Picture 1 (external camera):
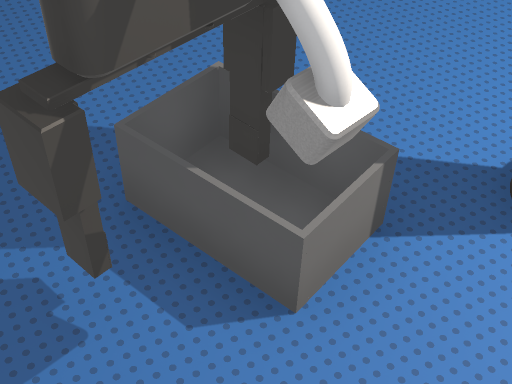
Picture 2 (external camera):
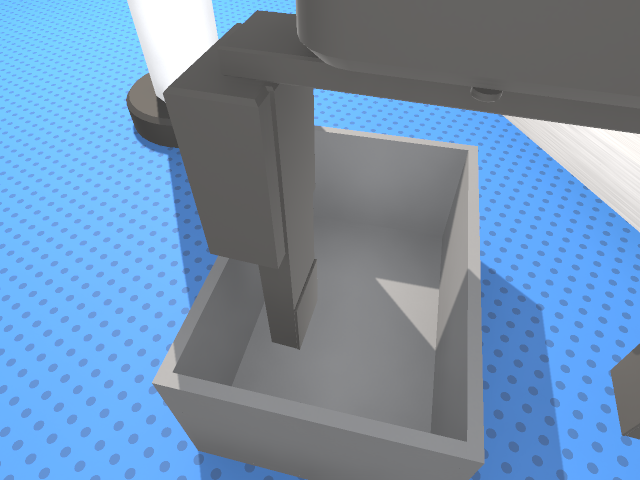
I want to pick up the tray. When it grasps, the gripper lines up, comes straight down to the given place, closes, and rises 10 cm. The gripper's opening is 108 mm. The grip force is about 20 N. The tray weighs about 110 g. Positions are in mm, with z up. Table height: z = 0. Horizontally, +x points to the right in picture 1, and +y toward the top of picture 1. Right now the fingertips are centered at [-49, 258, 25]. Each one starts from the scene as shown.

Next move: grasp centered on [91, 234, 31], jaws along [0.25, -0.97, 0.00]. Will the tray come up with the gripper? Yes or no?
No

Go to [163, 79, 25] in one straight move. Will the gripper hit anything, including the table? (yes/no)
yes

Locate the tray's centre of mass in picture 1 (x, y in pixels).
[253, 183]

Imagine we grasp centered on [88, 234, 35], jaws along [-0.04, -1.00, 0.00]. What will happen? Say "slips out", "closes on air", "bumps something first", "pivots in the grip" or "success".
closes on air

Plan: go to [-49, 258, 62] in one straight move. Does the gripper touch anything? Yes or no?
No

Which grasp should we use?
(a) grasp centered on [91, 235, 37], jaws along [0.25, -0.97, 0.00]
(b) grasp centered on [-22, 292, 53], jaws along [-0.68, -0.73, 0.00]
(b)

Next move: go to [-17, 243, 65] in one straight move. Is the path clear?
Yes.

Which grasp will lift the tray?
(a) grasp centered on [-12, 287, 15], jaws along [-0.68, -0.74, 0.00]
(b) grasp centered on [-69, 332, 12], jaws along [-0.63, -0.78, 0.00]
(a)

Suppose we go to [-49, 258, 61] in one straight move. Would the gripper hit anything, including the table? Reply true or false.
false

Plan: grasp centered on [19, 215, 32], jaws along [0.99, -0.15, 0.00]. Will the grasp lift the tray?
No

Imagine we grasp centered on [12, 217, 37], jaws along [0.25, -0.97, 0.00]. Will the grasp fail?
No.

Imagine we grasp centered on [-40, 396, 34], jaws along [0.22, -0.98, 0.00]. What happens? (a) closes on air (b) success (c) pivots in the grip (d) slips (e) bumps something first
e
